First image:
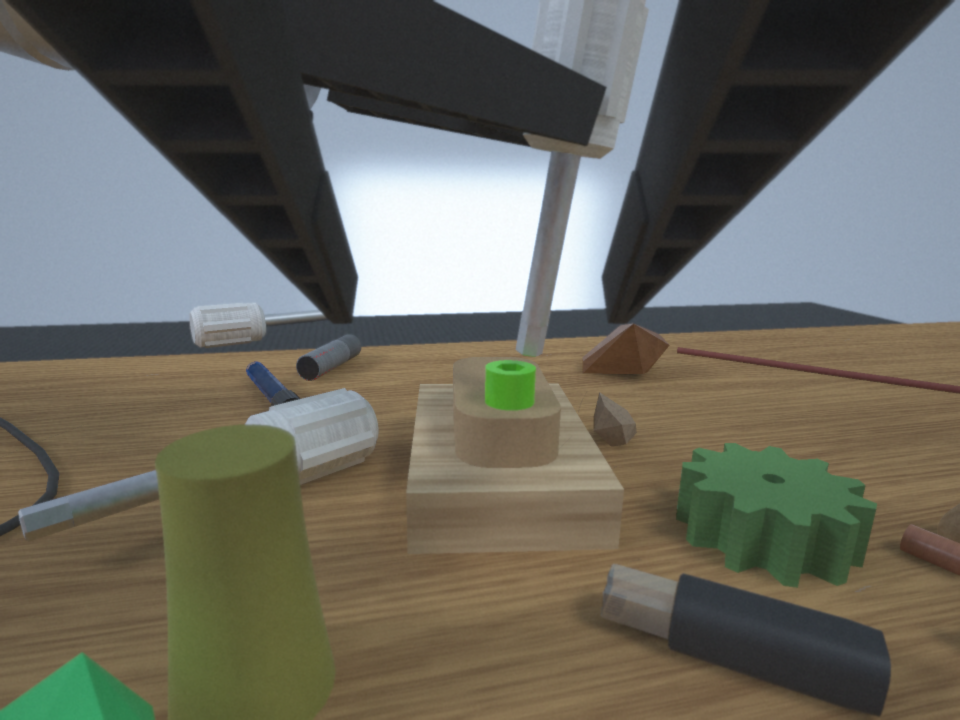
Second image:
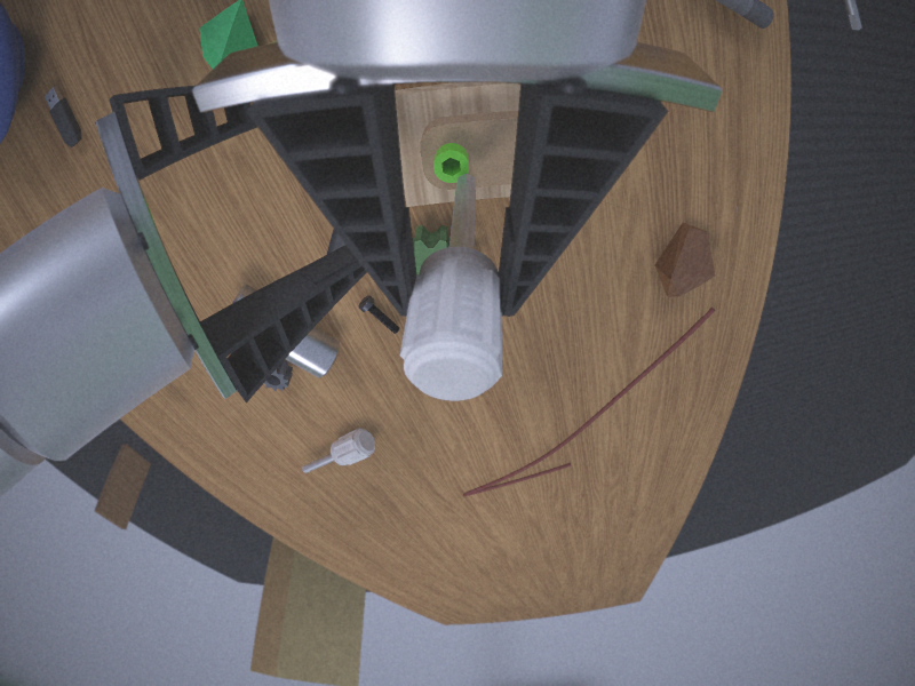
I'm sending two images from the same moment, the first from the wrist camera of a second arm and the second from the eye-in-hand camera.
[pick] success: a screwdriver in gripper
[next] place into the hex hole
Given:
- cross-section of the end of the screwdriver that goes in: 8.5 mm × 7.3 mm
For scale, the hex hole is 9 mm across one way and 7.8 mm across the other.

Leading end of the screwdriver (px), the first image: (528, 353)
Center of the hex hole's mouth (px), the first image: (510, 367)
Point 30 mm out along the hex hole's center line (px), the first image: (513, 267)
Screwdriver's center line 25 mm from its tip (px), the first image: (543, 274)
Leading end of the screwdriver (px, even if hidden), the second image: (466, 181)
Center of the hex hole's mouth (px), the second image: (451, 166)
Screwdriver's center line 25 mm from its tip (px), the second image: (464, 212)
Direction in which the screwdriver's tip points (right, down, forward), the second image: [0.06, -0.78, 0.62]
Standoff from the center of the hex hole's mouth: 3 mm
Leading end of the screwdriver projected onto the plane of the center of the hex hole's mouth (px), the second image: (466, 178)
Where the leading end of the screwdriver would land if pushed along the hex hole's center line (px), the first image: (528, 361)

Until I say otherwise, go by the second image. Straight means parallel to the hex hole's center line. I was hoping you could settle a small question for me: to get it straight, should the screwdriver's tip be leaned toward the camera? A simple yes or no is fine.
No

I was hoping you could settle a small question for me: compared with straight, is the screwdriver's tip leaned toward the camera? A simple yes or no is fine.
Yes

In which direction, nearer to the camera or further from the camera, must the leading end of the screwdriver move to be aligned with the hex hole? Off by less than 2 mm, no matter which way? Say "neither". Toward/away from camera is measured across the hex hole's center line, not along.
Nearer

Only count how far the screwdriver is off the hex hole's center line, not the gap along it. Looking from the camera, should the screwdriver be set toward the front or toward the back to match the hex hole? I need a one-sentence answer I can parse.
It should be set toward the front.

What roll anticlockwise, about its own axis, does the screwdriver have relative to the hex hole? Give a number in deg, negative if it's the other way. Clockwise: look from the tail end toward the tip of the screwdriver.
-6

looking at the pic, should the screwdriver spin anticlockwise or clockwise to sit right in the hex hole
anticlockwise

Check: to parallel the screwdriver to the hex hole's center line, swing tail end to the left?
No

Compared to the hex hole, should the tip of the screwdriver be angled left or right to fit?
Left.

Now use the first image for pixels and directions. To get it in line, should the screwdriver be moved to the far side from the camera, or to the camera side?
To the camera side, 7 mm.

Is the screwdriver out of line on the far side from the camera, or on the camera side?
On the far side from the camera, 7 mm.
